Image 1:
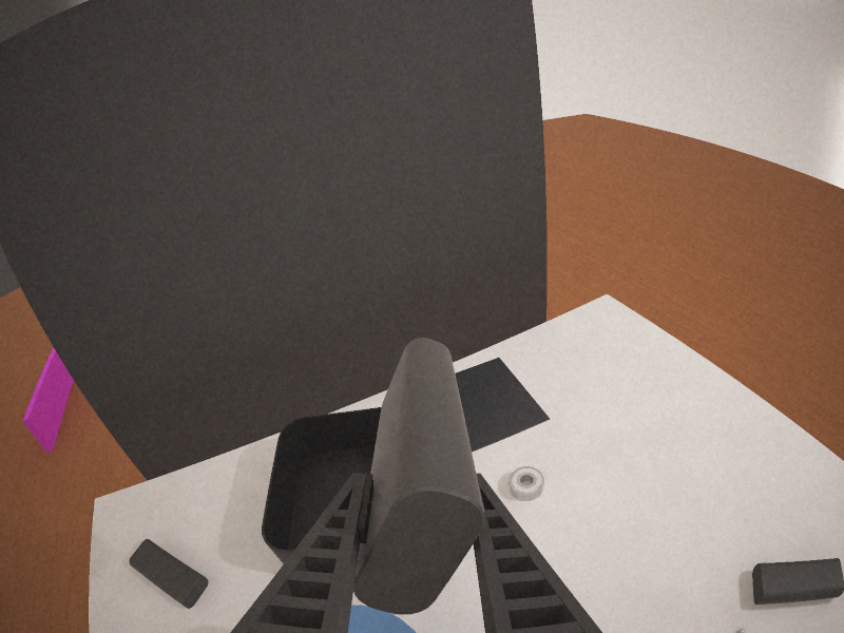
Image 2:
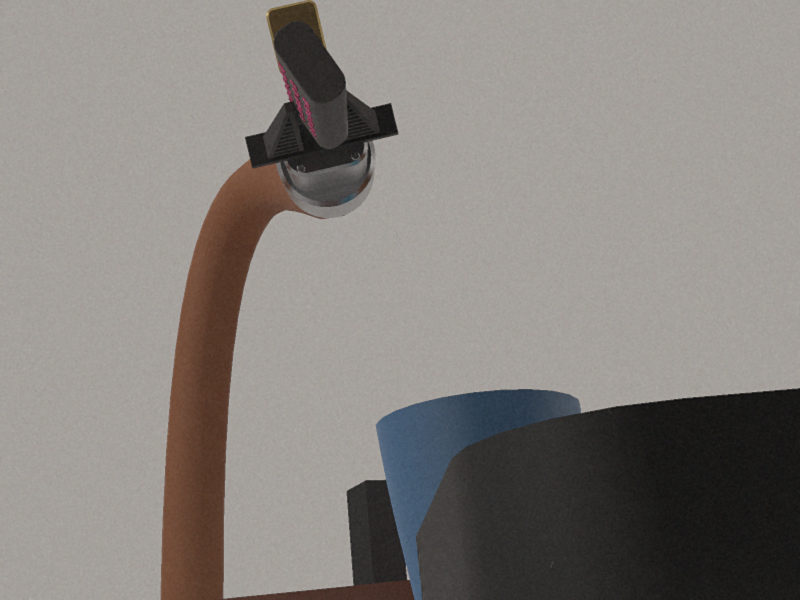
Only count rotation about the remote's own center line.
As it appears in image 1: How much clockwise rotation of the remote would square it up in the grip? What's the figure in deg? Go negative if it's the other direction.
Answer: -21.5
